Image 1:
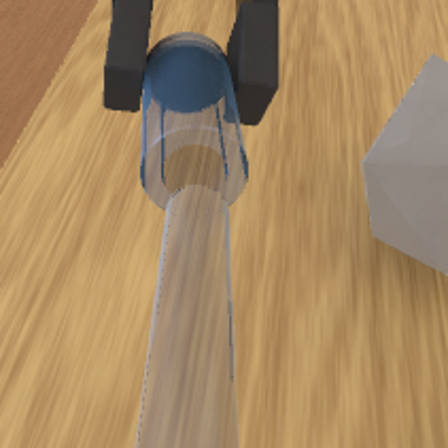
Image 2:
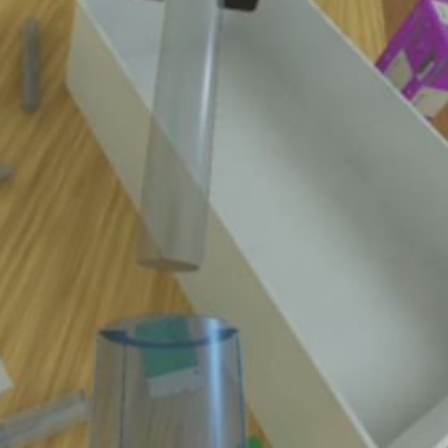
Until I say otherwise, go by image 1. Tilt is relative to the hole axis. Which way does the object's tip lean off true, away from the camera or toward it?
Away
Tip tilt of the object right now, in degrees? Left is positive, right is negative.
-4°
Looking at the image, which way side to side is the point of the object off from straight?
Right
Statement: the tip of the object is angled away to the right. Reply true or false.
true
